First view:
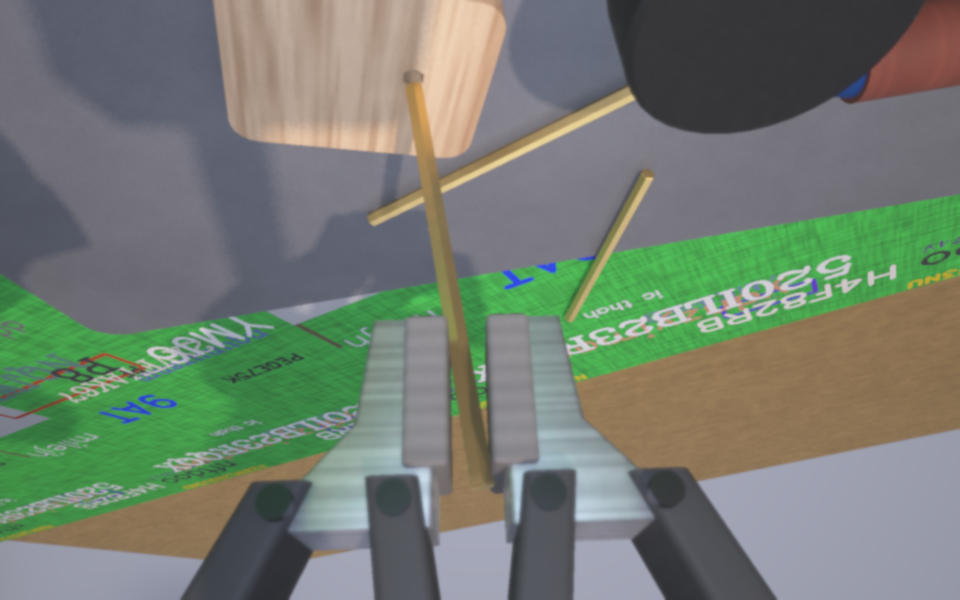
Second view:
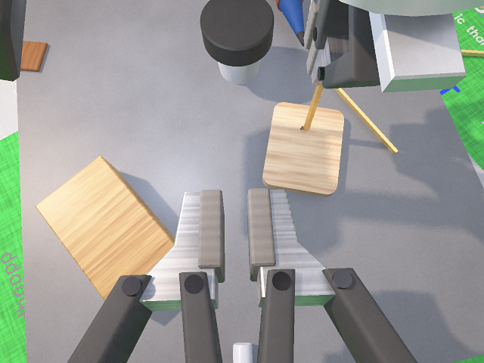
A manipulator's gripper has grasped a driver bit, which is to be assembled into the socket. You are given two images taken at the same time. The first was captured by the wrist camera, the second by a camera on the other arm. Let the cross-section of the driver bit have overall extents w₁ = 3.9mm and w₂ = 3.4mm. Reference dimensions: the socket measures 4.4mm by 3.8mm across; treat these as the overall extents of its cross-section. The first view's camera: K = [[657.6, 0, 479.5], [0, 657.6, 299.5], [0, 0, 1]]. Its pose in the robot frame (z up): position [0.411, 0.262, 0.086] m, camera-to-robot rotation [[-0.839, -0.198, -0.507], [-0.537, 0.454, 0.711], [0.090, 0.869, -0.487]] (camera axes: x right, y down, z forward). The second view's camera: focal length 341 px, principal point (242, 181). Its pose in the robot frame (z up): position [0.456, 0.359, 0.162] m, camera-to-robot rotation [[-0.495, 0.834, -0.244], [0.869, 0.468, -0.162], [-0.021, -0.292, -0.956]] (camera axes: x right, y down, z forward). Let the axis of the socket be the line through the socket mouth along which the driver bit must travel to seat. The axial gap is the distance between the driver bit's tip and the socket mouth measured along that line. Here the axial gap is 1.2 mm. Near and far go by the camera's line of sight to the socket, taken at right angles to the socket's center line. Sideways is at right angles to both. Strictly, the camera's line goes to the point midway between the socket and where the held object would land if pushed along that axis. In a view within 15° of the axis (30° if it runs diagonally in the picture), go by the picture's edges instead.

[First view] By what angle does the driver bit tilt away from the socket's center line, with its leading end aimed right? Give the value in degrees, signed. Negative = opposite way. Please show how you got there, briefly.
Leading end at (413, 87)
50 mm back along its center line: (450, 302)
If it were straight, that would be at (426, 302)
The difference has a component of 24.9 px right
At about 6.01 px/mm, that's 24.9 / 6.01 = 4.1 mm
Its rear end leans asin(4.1 / 50) = 5° that way, so its leading end points left
Answer: -5
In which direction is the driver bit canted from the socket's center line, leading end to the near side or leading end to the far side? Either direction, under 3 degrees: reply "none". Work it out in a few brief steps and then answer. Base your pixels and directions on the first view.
Leading end at (413, 87)
50 mm back along its center line: (450, 302)
If it were straight, that would be at (426, 302)
The difference has a component of 2.0 px to the far side
At about 2.94 px/mm, that's 2.0 / 2.94 = 0.7 mm
Its rear end leans asin(0.7 / 50) = 1° that way, so its leading end points to the near side
Answer: none
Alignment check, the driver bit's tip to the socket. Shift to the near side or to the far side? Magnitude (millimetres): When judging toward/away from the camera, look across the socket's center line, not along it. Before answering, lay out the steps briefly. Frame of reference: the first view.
The first view: leading end at (413, 87), socket at (413, 78)
The second view: leading end at (306, 128), socket at (303, 129)
Let g be the gap along the axis, d the offset away from the first view's camera, and s the offset to the right in the first view
s ≈ 0.0 mm
In the first view it looks 1.7 mm out along the axis: 0.67 g + 0.74 d = 1.7
In the second view it looks 1.2 mm across the axis (right is positive): 0.93 d - 0.36 s = 1.2
Solving: g = 1.1 mm, d = 1.3 mm
Answer: Near side, 1.3 mm
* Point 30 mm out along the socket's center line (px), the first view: (420, 196)
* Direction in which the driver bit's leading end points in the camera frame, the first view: [-0.17, -0.87, 0.47]
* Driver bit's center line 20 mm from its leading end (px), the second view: (312, 108)
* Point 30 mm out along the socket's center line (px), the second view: (313, 102)
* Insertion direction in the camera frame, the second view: [0.02, 0.29, 0.96]
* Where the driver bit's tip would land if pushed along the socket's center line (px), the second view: (306, 129)
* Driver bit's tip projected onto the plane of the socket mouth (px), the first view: (413, 83)
